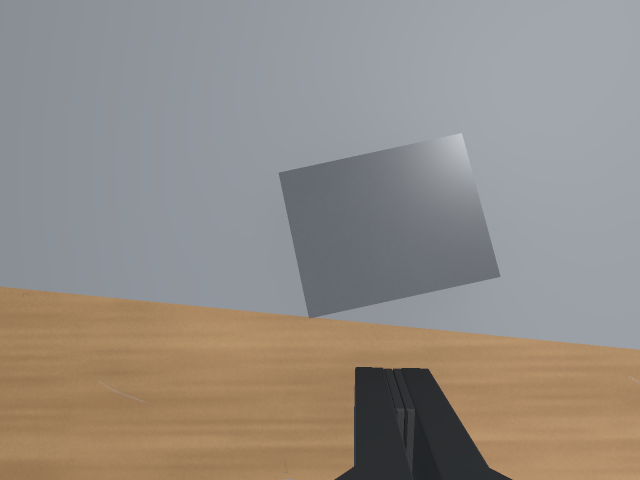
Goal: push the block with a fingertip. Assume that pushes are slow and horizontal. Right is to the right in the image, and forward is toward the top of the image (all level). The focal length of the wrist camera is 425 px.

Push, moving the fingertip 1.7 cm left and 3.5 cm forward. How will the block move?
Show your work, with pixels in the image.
The push goes from (391, 397) to (324, 263).
In the image, it goes mostly up.
The center of mass is at (381, 230).
The push's line passes left of the center of mass.
Pushing up, left of the center of mass, turns it clockwise.
Answer: It slides, and turns clockwise by about 35° (seen from above).

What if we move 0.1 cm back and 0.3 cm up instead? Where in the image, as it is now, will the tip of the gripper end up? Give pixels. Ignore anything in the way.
(392, 403)
